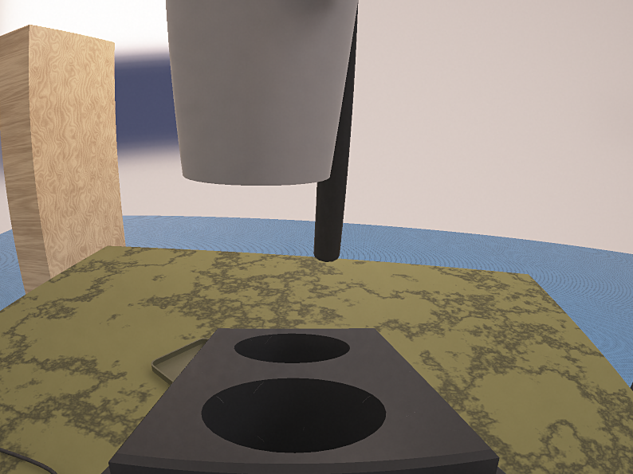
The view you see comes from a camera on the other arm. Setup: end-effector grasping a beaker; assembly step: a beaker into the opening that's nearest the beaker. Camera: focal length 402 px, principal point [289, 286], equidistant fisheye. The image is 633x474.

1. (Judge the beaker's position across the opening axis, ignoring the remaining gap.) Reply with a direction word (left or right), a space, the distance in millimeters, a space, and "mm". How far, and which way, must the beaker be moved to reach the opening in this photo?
right 9.4 mm
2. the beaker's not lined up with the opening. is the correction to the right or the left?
to the right
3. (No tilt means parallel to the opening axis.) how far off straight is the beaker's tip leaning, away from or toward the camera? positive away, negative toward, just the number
+18.8°
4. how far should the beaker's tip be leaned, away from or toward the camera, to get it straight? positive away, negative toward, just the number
-18.8°
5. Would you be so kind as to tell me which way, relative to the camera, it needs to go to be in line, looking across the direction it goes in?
Toward the camera
